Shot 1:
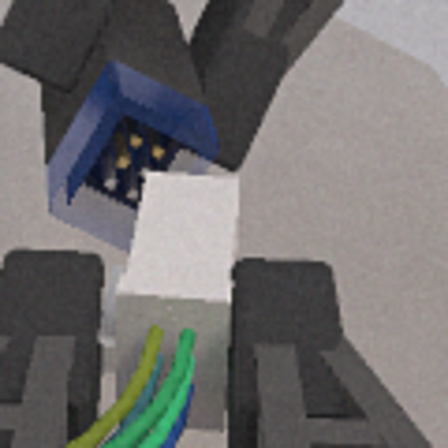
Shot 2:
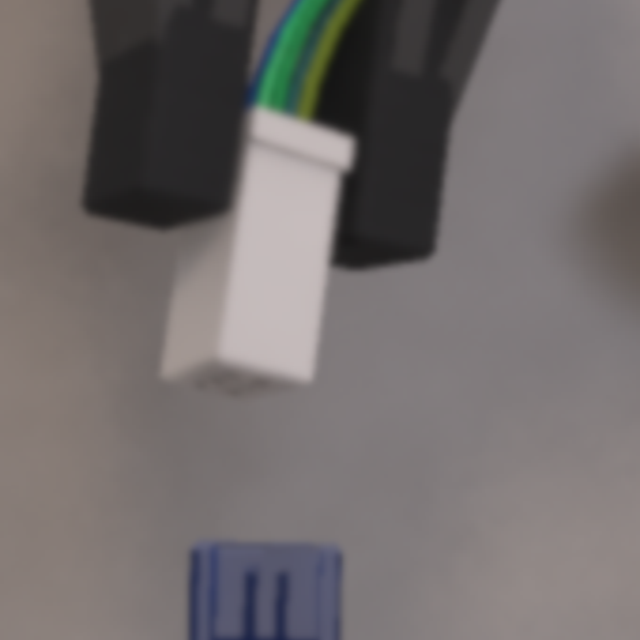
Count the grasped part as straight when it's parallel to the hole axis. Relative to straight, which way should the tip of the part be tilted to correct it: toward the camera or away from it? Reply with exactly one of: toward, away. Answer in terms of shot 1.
away
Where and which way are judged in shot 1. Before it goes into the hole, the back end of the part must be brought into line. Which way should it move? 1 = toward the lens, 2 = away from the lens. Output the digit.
1
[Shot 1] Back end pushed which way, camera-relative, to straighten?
Toward the camera.
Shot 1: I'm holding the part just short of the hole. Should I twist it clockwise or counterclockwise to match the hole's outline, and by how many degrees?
Clockwise, 28.3 degrees.
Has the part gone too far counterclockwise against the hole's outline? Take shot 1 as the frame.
Yes
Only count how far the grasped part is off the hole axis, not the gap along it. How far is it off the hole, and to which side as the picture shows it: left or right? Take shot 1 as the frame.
3.5 mm to the right
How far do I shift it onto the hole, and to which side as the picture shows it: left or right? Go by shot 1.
3.5 mm to the left
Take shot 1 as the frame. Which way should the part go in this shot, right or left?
It should go left.
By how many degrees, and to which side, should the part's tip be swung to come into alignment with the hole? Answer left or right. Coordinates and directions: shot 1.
11.9 degrees, left
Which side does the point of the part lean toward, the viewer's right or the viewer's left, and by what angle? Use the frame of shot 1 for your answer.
The viewer's right, 11.9°
